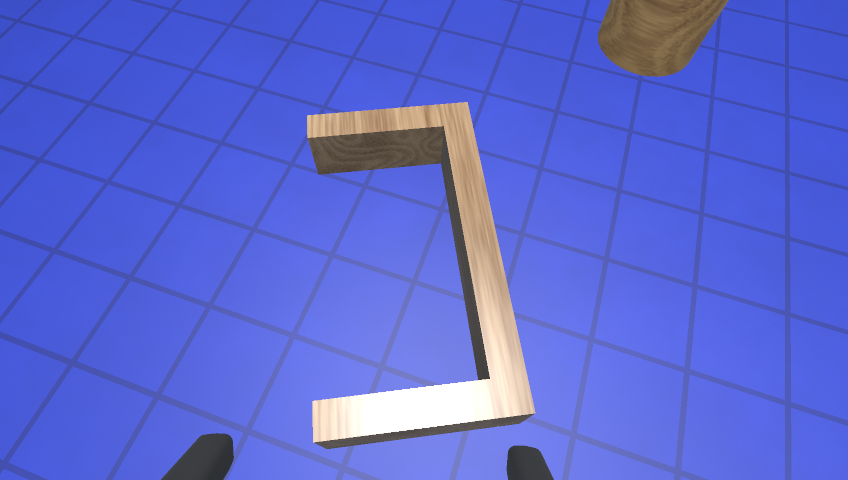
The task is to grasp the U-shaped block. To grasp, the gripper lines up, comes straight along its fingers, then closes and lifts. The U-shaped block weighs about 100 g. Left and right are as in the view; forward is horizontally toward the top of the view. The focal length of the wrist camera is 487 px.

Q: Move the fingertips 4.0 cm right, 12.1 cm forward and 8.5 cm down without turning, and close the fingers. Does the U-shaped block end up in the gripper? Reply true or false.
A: false

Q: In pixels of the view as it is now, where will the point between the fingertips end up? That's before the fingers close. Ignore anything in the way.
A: [480, 194]

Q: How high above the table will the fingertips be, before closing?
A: 4.1 cm

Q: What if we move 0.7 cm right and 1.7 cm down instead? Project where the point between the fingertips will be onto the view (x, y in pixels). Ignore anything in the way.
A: [405, 459]

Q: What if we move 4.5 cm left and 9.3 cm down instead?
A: [271, 471]
